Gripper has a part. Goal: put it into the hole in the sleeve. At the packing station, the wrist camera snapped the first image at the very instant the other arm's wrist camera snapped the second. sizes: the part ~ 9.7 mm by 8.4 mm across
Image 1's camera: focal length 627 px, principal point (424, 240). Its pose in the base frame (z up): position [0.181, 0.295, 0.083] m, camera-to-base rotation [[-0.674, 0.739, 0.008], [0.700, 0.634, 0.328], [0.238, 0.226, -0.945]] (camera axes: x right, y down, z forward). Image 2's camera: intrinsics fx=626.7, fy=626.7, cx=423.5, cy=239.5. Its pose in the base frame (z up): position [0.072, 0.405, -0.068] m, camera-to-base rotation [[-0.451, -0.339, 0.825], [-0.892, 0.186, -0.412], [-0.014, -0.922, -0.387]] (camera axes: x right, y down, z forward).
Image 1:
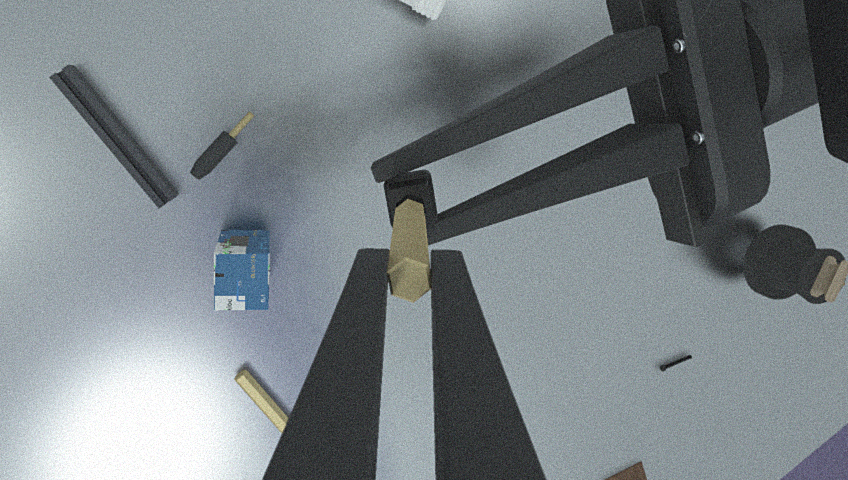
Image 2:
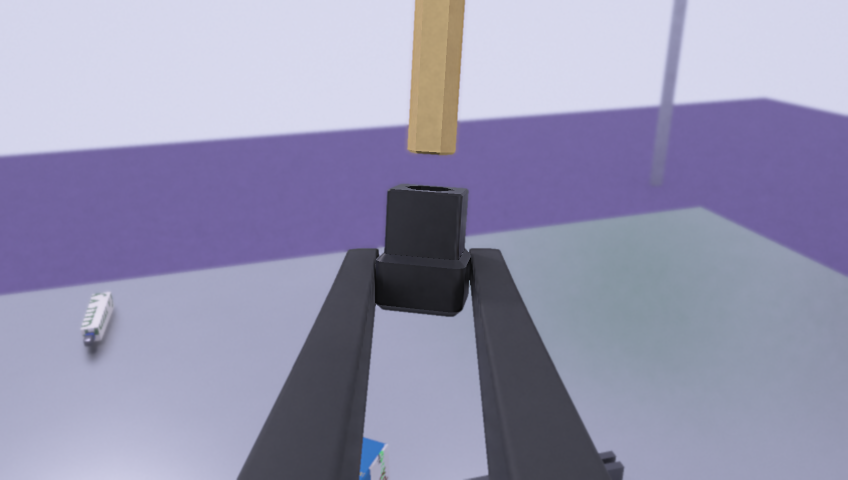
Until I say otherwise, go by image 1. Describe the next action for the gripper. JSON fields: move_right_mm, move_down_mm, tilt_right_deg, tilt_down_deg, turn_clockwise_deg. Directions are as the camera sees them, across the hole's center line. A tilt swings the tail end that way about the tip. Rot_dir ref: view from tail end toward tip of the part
{"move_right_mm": 0.1, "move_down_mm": -0.1, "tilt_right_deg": 0, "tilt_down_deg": 0, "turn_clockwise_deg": 0}
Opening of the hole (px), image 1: (410, 209)
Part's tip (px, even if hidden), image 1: (410, 213)
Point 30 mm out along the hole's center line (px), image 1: (410, 230)
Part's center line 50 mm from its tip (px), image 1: (409, 257)
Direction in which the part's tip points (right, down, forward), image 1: [-0.02, -0.24, 0.97]
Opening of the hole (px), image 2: (429, 188)
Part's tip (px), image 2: (431, 153)
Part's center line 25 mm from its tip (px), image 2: (438, 21)
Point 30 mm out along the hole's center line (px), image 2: (438, 31)
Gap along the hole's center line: 7 mm
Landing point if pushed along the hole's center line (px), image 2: (429, 188)
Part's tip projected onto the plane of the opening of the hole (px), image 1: (410, 209)
